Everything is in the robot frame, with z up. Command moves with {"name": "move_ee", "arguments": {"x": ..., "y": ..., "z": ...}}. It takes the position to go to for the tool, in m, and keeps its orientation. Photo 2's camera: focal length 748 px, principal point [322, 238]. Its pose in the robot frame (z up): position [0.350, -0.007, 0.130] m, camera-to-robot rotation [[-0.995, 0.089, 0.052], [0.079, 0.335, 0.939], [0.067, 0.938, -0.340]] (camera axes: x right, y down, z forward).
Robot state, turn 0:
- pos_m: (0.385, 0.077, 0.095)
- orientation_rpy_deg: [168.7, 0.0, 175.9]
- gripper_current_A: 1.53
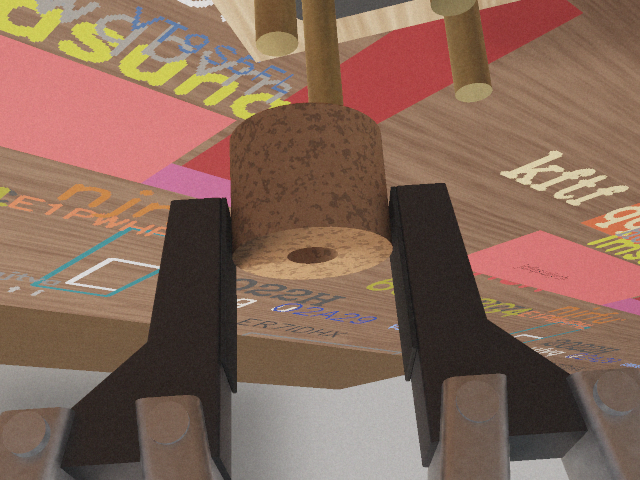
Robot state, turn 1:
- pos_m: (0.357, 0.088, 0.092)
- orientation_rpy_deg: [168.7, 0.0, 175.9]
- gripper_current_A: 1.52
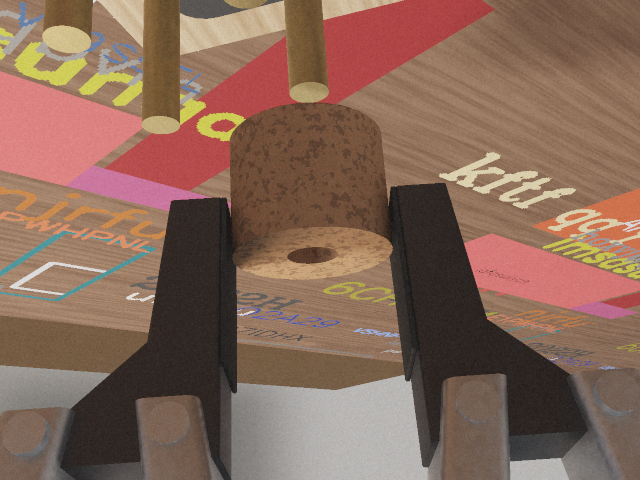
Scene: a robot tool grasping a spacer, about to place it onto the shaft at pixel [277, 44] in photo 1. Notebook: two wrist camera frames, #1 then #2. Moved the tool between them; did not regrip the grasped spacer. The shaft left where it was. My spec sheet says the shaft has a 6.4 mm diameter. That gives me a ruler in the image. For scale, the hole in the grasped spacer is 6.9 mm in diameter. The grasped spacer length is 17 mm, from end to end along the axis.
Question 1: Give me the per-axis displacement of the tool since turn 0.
(-0.028, 0.011, -0.003)
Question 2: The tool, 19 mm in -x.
{"name": "move_ee", "arguments": {"x": 0.338, "y": 0.088, "z": 0.092}}
